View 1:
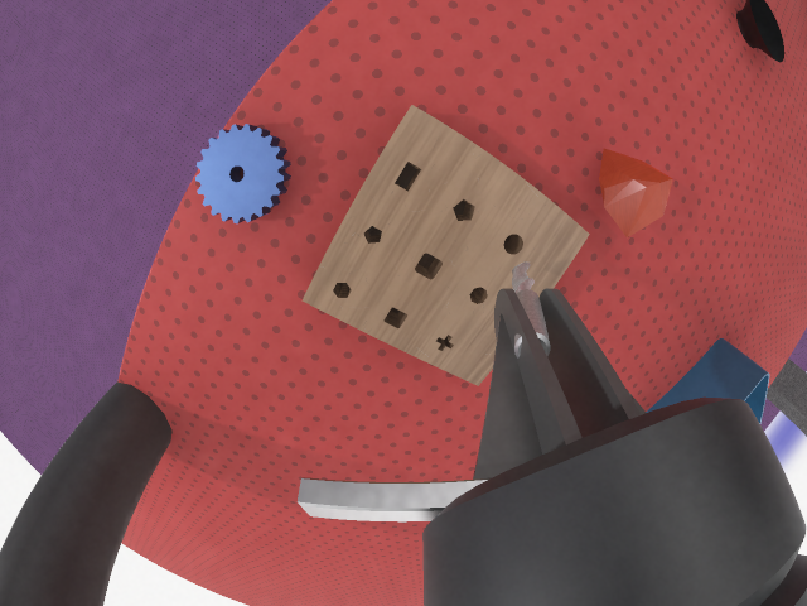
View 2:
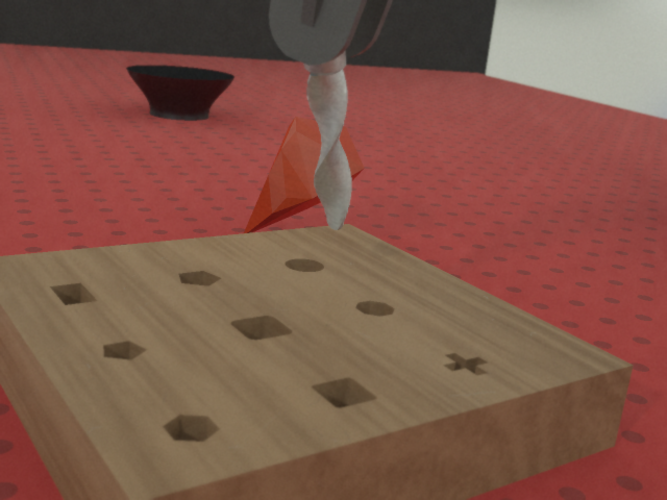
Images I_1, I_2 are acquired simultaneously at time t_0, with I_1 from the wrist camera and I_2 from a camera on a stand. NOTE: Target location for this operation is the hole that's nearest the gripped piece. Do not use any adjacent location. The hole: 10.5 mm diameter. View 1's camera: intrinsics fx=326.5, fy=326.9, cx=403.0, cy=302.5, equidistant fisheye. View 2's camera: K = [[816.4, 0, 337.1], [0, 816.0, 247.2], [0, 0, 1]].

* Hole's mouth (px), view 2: x=304, y=265
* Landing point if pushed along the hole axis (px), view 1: x=510, y=259
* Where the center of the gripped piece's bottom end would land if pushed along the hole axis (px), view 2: x=329, y=273

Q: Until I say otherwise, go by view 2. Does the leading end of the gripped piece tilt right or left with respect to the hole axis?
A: Right
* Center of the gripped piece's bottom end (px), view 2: x=335, y=220
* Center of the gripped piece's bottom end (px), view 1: x=520, y=268
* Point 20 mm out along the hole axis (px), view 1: x=529, y=254
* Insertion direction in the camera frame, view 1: [-0.05, -0.39, 0.92]
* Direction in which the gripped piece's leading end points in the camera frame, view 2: [0.05, 0.82, 0.58]
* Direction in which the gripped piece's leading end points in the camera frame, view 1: [0.29, -0.38, 0.88]
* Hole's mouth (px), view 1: x=513, y=244

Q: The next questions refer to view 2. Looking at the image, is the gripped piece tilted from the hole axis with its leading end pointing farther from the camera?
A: Yes

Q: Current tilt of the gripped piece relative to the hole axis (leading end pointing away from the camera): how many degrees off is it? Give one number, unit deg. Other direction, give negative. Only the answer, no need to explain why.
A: 18
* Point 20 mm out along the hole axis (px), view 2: x=311, y=192
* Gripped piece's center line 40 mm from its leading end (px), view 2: x=325, y=74
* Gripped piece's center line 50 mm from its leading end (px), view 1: x=527, y=311

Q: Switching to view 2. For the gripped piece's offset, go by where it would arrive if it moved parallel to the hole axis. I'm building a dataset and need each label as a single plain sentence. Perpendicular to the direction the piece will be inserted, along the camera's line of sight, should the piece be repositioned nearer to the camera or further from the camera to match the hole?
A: It should be repositioned further from the camera.

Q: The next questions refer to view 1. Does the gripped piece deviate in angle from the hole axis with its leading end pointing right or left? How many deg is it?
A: Right, 20°
